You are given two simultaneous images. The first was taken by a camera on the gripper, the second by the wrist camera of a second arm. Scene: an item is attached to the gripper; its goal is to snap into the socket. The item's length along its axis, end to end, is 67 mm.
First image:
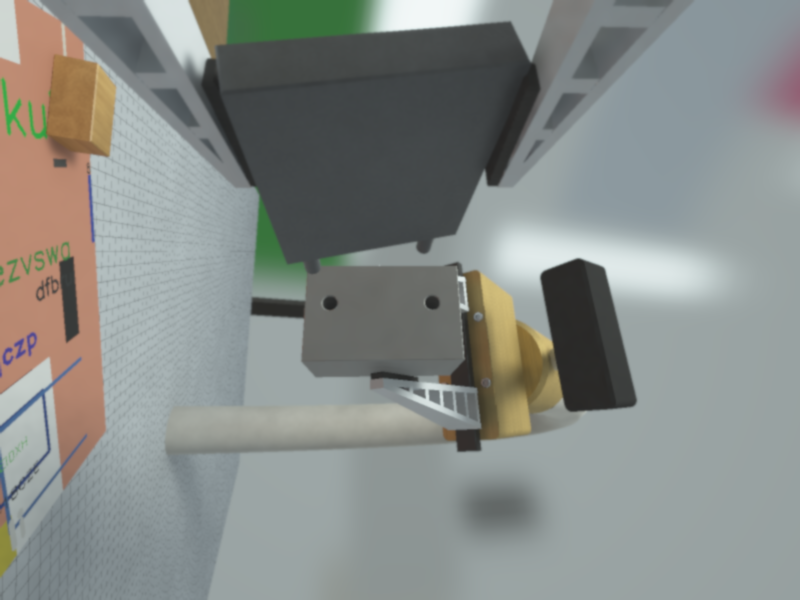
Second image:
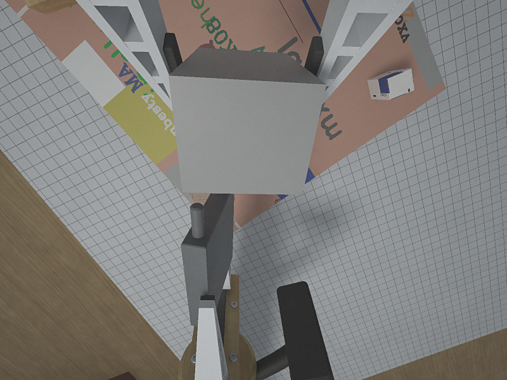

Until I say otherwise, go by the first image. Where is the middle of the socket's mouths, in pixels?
[381, 302]
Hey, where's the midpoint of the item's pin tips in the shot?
[369, 257]
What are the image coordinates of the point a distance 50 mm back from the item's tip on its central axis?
[375, 137]
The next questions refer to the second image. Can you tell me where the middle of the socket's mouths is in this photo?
[233, 151]
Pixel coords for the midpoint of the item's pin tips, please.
[211, 181]
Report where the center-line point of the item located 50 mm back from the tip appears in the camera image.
[213, 265]
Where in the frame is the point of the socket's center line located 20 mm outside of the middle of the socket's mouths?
[232, 195]
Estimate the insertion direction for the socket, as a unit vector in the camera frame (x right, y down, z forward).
[0.06, -0.82, -0.57]
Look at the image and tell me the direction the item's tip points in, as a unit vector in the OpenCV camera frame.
[0.06, -0.85, -0.53]
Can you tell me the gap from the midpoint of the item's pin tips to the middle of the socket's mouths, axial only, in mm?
16 mm
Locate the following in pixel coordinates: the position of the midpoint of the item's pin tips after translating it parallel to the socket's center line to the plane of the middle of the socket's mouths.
[210, 146]
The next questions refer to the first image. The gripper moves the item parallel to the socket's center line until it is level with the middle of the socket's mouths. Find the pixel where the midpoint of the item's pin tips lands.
[370, 278]
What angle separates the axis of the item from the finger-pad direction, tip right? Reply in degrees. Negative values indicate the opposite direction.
-3
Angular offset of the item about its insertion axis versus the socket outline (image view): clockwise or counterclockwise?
counterclockwise
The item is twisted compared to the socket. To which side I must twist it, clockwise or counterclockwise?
Clockwise
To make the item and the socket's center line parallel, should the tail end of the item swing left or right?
left
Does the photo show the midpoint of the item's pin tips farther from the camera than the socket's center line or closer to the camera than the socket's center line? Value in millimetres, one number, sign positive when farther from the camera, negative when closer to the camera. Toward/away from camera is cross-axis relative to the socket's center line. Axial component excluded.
+9
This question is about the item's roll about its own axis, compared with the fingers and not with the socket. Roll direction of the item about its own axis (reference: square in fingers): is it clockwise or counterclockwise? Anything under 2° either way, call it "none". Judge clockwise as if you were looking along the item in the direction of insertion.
counterclockwise
